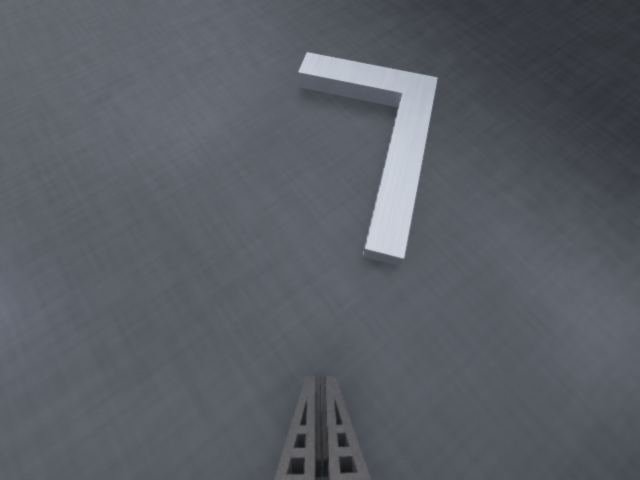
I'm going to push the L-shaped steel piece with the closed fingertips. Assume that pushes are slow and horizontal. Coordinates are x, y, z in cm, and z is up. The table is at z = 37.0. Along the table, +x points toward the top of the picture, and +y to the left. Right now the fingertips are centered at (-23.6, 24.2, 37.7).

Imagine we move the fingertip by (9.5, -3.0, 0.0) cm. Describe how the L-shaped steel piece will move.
It slides along with almost no turn.

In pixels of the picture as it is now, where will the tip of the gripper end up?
(376, 188)

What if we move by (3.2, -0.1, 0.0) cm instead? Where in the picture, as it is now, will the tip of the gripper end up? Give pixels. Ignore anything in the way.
(321, 306)

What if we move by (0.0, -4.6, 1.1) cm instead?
(440, 384)

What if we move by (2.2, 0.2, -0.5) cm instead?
(315, 329)

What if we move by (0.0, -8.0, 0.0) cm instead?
(512, 383)
